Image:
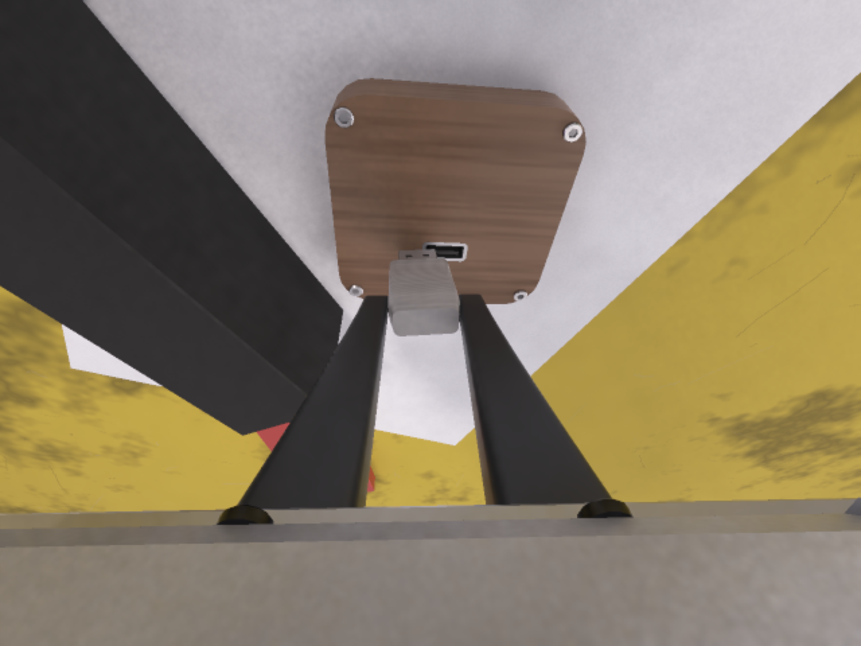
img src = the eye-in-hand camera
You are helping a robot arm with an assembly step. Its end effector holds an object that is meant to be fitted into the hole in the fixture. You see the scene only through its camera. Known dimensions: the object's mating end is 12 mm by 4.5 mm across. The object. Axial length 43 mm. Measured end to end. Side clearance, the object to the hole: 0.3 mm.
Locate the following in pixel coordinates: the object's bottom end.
x=416, y=256
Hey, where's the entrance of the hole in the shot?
x=444, y=251
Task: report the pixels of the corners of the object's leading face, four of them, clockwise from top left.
x=397, y=250, x=435, y=248, x=435, y=261, x=398, y=263
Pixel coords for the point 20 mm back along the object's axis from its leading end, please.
x=420, y=281
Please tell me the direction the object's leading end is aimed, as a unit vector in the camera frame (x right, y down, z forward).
[-0.08, -0.48, 0.88]
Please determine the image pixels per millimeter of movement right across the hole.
3.0
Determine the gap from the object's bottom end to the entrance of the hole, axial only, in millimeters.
2.1 mm
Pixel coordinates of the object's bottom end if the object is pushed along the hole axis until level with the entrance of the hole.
x=416, y=252
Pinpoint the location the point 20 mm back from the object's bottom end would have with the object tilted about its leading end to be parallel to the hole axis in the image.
x=417, y=298
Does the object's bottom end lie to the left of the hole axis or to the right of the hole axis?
left
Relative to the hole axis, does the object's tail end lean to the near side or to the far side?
near side
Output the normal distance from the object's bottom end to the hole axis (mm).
9.2 mm
